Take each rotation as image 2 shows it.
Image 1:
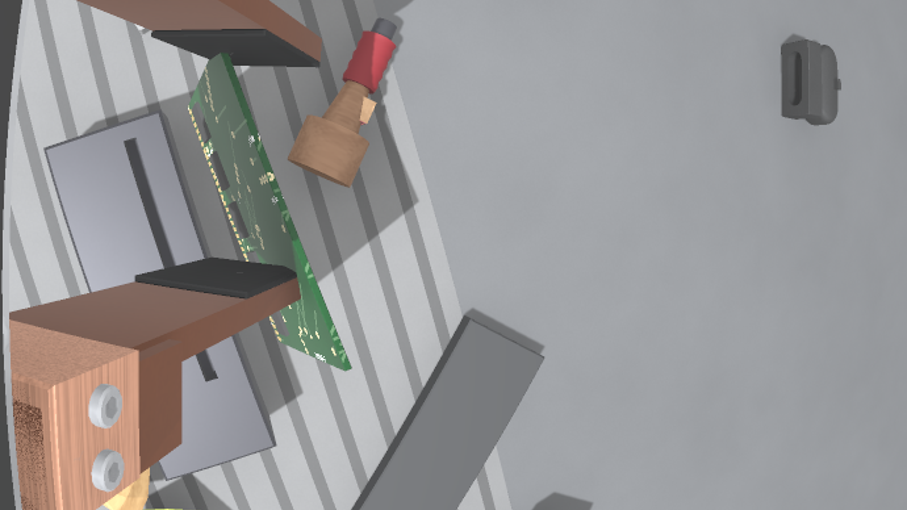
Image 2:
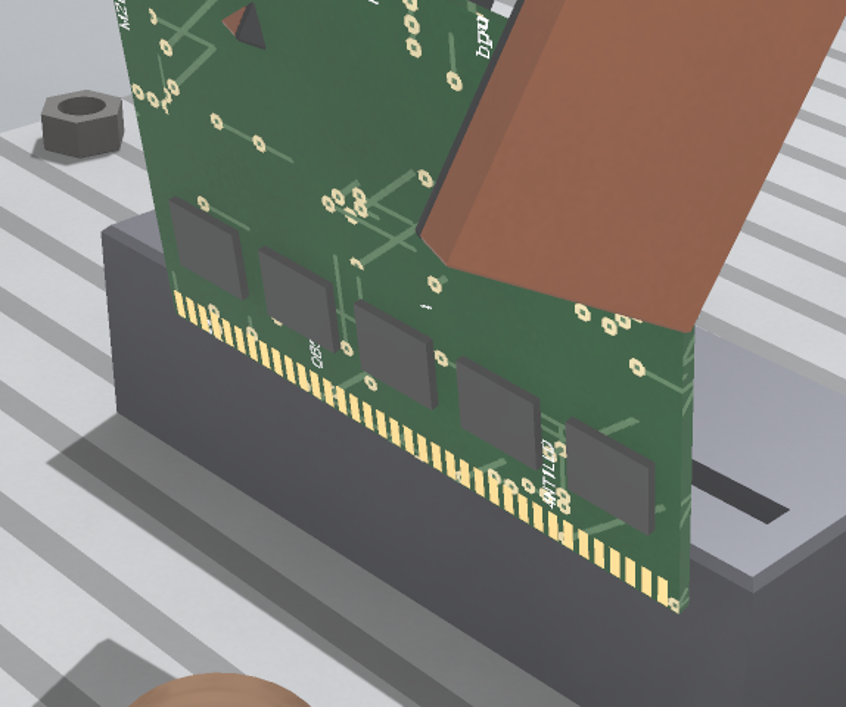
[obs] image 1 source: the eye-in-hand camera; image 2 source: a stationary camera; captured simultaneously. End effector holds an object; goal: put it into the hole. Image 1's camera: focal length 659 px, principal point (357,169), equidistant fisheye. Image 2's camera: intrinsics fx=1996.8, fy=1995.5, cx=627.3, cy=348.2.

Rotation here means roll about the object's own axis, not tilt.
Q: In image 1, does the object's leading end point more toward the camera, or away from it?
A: Away
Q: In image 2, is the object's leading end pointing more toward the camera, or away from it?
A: Away
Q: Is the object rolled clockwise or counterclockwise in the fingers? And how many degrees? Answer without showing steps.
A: 23.6° counterclockwise
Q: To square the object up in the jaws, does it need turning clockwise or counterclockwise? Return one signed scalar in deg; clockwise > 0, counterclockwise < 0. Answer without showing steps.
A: 23.6
